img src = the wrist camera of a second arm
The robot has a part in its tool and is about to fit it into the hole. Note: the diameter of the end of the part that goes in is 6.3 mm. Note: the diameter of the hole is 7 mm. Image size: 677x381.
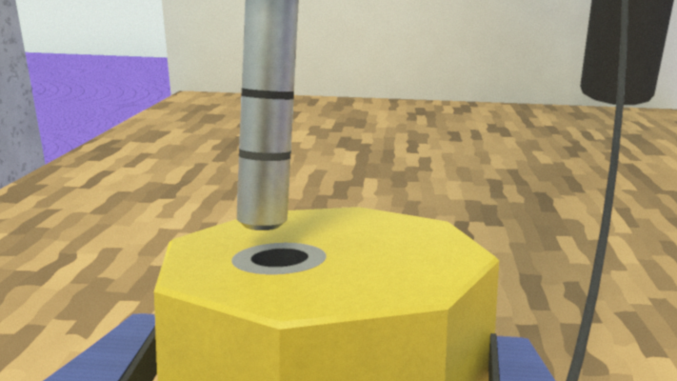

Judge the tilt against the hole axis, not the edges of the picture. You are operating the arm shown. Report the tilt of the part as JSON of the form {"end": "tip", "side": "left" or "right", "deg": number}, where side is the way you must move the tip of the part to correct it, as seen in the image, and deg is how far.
{"end": "tip", "side": "right", "deg": 3}
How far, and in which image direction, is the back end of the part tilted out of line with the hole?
3° to the right
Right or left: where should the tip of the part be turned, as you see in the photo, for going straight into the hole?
right
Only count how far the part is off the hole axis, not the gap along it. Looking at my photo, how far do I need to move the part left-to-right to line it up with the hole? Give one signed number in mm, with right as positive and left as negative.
+2.2 mm
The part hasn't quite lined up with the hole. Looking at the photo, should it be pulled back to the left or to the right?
It should be pulled back to the right.
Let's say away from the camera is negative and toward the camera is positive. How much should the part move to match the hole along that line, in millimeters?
+3.7 mm
